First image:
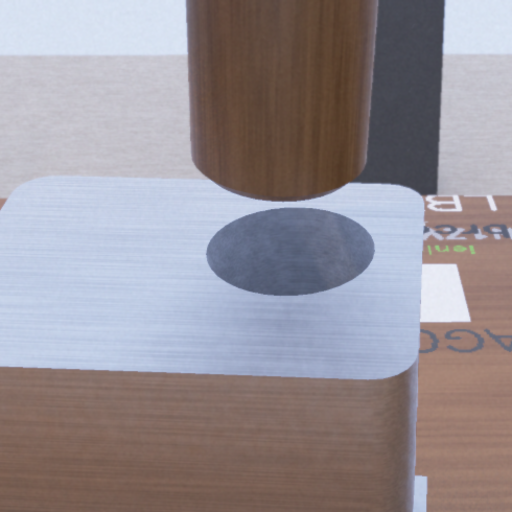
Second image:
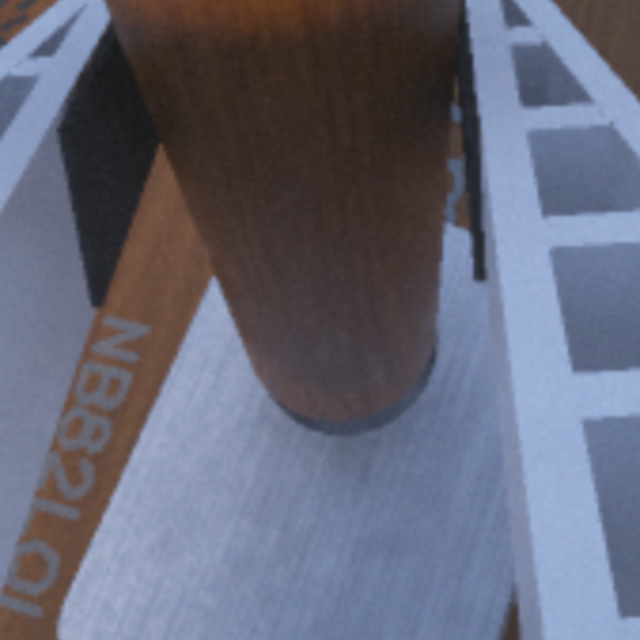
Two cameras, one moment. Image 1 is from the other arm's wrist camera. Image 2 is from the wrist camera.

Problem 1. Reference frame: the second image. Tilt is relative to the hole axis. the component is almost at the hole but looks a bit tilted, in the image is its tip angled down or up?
its tip is angled down.
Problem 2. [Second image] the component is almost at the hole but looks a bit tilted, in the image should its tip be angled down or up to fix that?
its tip should be angled up.
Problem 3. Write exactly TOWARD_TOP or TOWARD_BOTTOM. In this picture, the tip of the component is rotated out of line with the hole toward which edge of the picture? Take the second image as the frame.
TOWARD_BOTTOM
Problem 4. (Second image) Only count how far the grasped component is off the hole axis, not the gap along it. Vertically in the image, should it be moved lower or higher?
Higher
